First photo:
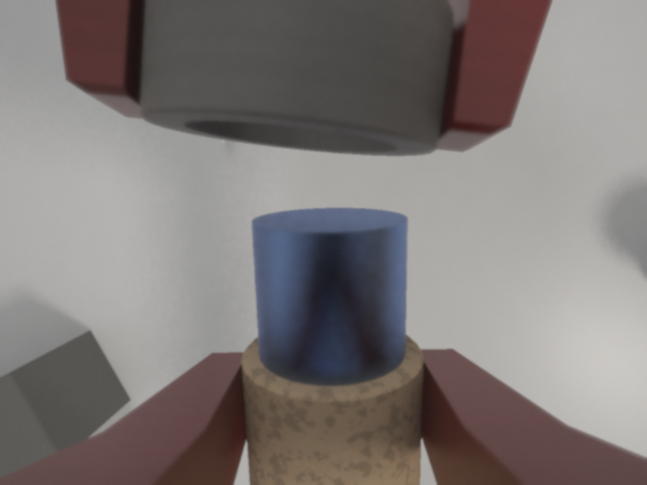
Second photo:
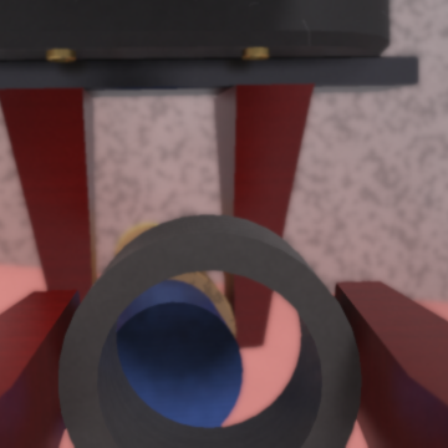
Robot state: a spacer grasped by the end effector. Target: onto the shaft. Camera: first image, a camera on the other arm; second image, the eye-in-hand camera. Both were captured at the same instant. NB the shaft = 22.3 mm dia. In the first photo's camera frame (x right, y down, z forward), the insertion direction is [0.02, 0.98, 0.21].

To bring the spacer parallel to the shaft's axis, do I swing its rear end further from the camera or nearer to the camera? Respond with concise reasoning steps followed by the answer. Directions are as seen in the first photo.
If it were straight, the spacer would be seen about 91° from end-on
It's seen about 95° from end-on
Its rear end leans 95 - 91 = 4° further from the camera, so its leading end points nearer to the camera
=> Nearer
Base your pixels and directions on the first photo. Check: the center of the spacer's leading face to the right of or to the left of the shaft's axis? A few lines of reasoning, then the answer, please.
Leading end at [292, 139], shaft at [329, 218]
Gap along the axis ≈ 11.1 mm
Pushed straight on, it lands at [295, 229]
Its miss has a component of 33.9 px to the left
Scale that way ≈ 7.4 px/mm
Offset = 33.9 / 7.4 = 4.6 mm
=> Left
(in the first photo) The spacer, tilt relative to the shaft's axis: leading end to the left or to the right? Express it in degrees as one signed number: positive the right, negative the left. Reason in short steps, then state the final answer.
Leading end at [292, 139]
10 mm back along its center line: [300, 52]
If it were straight, that would be at [289, 50]
The difference has a component of 10.8 px to the right
At about 8.55 px/mm, that's 10.8 / 8.55 = 1.3 mm
Its rear end leans asin(1.3 / 10) = 7° that way, so its leading end points to the left
=> -7
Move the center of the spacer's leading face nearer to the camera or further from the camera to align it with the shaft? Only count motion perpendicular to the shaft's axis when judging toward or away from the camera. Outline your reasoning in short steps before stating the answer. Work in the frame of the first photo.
The first photo: leading end at [292, 139], shaft at [329, 218]
The second photo: leading end at [208, 336], shaft at [173, 374]
Let g be the gap along the axis, d the offset away from the first photo's camera, and s the offset to the right in the first photo
s ≈ -4.6 mm
In the first photo it looks 9.6 mm out along the axis: 0.99 g + 0.16 d + 0.01 s = 9.6
In the second photo it looks -3.6 mm out along the axis: 0.33 g + 0.94 d - 0.12 s = -3.6
Solving: g = 11.1 mm, d = -8.3 mm
=> Further
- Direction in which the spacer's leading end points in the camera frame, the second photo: [0.00, -0.03, 1.00]
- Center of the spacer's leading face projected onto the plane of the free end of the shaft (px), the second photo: [198, 317]
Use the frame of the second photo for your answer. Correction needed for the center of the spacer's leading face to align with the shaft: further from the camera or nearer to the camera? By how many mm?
7.0 mm further
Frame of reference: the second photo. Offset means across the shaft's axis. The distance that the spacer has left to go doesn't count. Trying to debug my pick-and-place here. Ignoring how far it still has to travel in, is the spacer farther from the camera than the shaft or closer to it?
Closer
